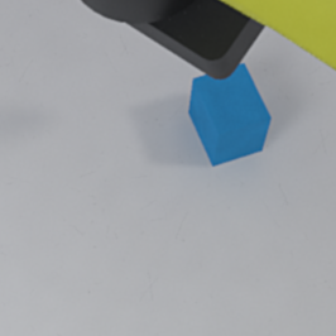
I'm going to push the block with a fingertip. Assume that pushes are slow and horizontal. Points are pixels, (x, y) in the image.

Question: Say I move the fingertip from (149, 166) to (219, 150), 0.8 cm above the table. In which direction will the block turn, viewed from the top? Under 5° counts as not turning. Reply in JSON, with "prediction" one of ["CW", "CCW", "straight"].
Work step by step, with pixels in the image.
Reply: In the image, it goes mostly right.
The center of mass is at (228, 115). Projected to the push's height, it's at (226, 125).
The push's line passes below the center of mass.
Pushing right, below the center of mass, turns it counterclockwise.
Answer: {"prediction": "CCW"}
